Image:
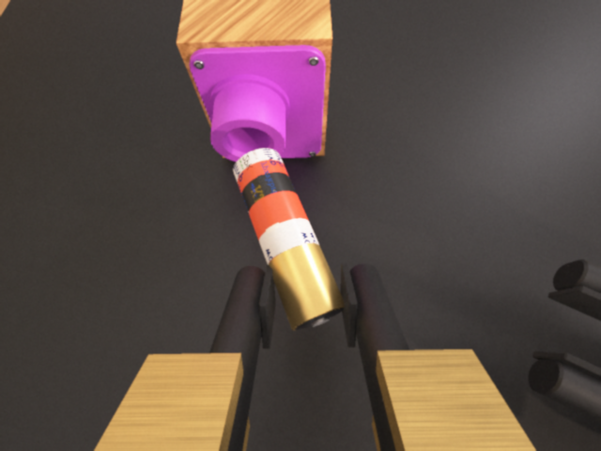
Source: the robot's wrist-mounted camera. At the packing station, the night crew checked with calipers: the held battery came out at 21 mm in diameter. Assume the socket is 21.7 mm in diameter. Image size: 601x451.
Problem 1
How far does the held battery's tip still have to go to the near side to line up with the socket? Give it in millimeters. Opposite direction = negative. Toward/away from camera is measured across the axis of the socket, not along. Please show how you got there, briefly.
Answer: Tip at (256, 164), socket at (248, 143)
Gap along the axis ≈ 21.6 mm
Pushed straight in, it lands at (258, 123)
Its miss has a component of 20.9 px to the near side
Scale that way ≈ 1.32 px/mm
Offset = 20.9 / 1.32 = 15.8 mm
Answer: -15.8
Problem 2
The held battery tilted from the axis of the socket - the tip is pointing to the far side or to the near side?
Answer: Far side
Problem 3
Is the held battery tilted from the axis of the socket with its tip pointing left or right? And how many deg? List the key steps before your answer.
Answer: Tip at (256, 164)
50 mm back along its center line: (299, 268)
If it were straight, that would be at (252, 278)
The difference has a component of 46.2 px right
At about 2.66 px/mm, that's 46.2 / 2.66 = 17.4 mm
Its back end leans asin(17.4 / 50) = 20° that way, so its tip points left
Answer: Left, 20°
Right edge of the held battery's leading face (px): (279, 159)
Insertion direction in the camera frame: [-0.01, -0.92, 0.39]
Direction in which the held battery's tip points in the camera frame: [-0.37, -0.85, 0.37]
